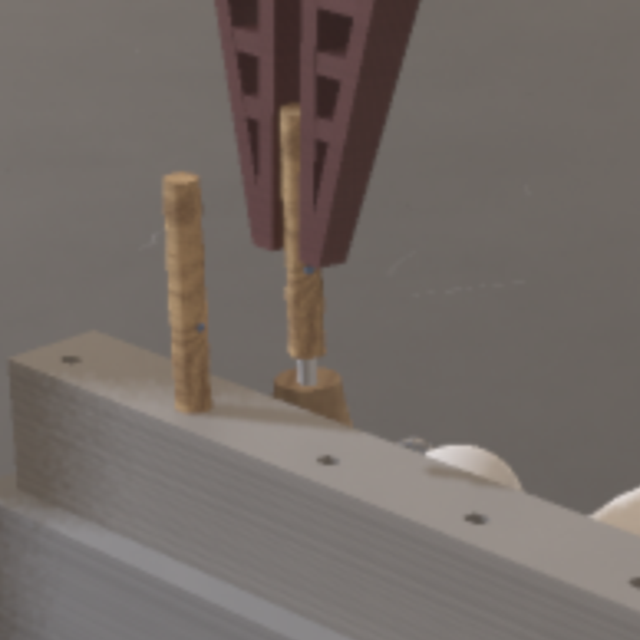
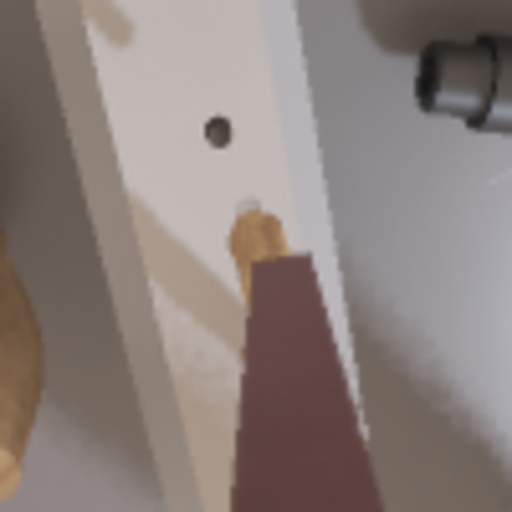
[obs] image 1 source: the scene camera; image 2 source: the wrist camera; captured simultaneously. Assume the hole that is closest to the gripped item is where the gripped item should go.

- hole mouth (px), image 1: [328, 460]
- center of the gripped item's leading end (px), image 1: [308, 382]
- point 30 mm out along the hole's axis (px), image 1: [321, 283]
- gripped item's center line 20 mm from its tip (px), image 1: [303, 264]
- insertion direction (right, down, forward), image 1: [0.06, 0.95, 0.32]
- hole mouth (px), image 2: [218, 132]
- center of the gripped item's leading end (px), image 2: [247, 211]
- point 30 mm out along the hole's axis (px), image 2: [259, 277]
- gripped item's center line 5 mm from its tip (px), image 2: [254, 234]
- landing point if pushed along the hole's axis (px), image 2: [230, 153]
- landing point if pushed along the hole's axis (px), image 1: [311, 457]

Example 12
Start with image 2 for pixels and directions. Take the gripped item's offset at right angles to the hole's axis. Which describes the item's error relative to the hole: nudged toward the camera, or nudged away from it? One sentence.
It's nudged away from the camera.

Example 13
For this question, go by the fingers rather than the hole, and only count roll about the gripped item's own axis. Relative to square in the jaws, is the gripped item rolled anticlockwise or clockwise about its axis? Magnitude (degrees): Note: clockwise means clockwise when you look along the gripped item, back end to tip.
Hard to tell from this view: probably between 54° clockwise and 12° clockwise. I'd look again from closer, or from another side.

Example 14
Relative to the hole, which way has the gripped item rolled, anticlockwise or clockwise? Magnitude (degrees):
Unclear from this view: somewhere between 51° clockwise and 9° clockwise. A closer look or another angle would help.

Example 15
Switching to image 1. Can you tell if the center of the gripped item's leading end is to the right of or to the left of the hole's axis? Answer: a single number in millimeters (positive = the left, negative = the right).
+2.7
